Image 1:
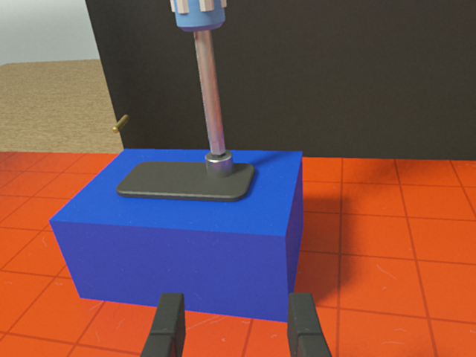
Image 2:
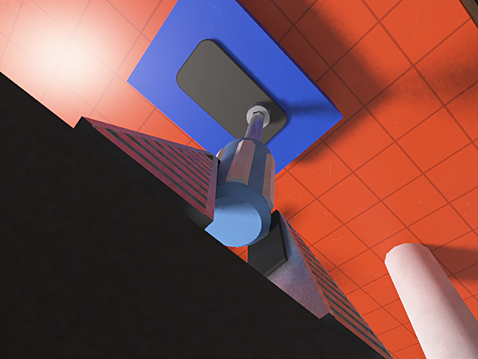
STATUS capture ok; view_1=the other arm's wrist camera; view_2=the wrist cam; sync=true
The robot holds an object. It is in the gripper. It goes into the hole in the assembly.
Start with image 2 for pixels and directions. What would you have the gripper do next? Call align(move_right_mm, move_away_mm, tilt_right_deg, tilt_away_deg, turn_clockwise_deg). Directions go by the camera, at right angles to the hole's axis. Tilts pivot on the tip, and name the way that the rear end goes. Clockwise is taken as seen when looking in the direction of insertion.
align(0.1, -0.1, 0, 0, 0)
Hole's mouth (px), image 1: (218,154)
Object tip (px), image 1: (218,152)
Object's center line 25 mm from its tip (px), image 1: (213,116)
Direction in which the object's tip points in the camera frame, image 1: [0.09, 0.87, 0.49]
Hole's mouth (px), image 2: (258,117)
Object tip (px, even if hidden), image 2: (257,118)
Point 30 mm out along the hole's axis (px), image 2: (254,130)
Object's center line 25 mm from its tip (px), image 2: (255,128)
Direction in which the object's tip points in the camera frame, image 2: [0.12, -0.48, 0.87]
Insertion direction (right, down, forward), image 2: [0.13, -0.48, 0.87]
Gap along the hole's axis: 1.8 mm
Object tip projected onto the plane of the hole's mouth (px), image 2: (257,117)
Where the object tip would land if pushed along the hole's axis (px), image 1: (218,154)
